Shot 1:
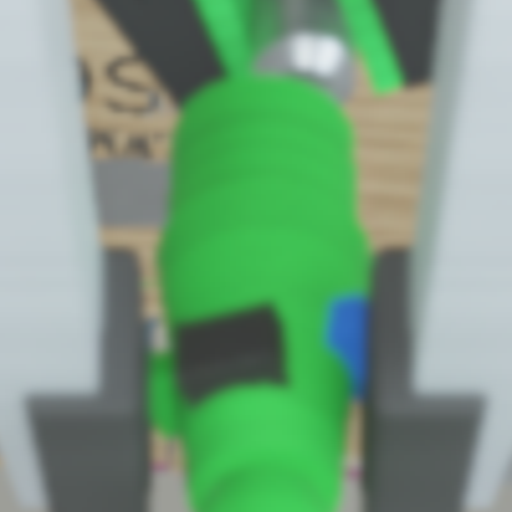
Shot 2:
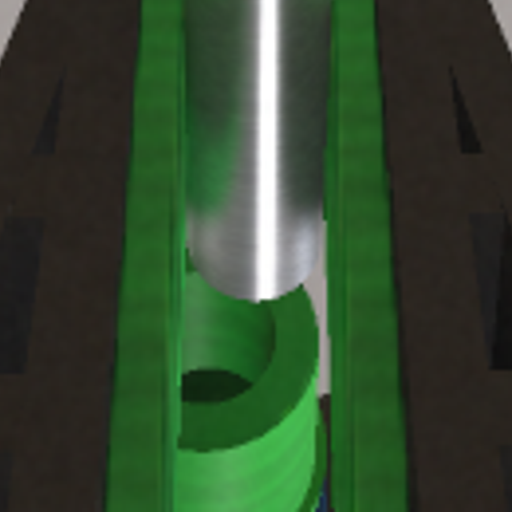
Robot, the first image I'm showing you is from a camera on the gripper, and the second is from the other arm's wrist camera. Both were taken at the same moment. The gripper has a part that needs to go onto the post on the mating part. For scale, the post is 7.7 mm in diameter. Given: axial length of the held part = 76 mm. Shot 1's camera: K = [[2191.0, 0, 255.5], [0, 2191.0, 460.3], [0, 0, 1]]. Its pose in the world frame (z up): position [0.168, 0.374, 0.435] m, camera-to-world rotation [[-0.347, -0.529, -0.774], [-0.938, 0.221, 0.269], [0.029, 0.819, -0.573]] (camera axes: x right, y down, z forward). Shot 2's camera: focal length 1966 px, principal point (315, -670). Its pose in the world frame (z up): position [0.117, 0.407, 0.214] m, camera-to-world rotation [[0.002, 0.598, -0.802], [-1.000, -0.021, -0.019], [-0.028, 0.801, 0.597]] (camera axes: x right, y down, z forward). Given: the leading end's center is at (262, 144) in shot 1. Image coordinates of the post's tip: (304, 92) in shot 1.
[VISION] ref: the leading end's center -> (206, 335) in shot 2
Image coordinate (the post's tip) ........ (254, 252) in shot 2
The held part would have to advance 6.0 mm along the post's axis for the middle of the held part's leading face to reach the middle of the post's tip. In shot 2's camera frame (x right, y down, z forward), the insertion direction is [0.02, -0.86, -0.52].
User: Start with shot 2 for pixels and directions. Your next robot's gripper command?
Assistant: Move the part 2.8 mm right and 1.2 mm farther from the camera. Then push it straight on.
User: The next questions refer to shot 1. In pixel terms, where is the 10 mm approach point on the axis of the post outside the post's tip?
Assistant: (306, 186)
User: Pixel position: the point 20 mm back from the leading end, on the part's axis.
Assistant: (263, 352)
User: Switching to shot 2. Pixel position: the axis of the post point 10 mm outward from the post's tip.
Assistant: (253, 355)
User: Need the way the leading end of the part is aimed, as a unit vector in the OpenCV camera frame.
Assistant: [0.02, -0.86, -0.52]
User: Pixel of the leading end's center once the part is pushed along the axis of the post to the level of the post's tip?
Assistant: (205, 273)
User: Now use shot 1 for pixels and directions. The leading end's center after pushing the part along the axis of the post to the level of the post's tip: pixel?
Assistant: (262, 89)
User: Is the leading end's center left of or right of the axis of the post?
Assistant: left
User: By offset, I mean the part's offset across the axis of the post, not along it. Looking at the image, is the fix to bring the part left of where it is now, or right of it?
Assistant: The fix is to bring it right.
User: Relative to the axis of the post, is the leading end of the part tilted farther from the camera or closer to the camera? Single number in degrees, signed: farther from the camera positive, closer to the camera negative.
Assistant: 0
